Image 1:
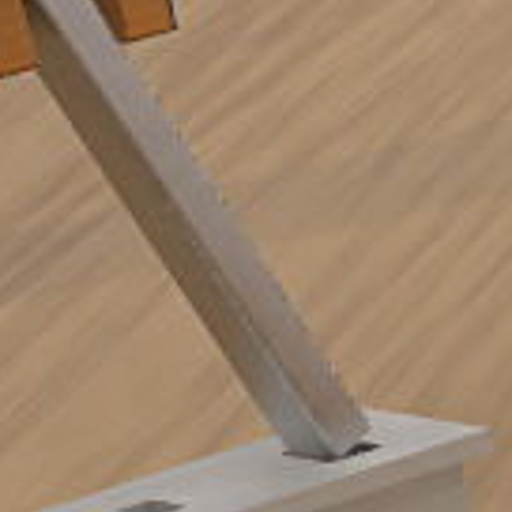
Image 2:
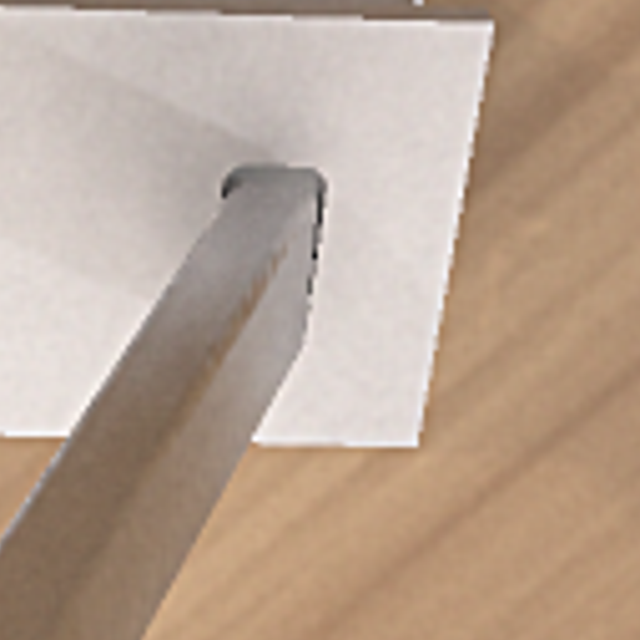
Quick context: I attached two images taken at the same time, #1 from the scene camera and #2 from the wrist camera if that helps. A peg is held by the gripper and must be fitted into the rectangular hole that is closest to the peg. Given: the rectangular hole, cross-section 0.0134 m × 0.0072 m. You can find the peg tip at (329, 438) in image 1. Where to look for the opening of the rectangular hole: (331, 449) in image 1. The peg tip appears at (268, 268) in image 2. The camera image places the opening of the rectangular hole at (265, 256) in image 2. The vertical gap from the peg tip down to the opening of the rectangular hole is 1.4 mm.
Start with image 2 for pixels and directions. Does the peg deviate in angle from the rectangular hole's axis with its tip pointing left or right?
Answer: Right
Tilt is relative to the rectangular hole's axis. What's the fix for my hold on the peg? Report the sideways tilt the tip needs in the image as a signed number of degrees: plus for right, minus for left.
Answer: -21°
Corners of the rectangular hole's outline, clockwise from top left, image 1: (277, 454), (331, 436), (384, 445), (331, 463)
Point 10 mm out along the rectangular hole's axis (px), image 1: (312, 369)
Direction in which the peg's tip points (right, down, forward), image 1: [0.41, 0.78, 0.47]
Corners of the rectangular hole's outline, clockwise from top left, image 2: (225, 164), (329, 167), (303, 344), (204, 341)
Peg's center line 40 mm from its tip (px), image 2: (83, 575)
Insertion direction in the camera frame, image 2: [-0.01, -0.62, 0.79]
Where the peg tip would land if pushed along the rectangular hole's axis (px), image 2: (265, 258)
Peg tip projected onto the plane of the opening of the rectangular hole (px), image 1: (331, 449)
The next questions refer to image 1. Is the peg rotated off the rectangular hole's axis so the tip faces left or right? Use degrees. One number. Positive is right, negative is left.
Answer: 18
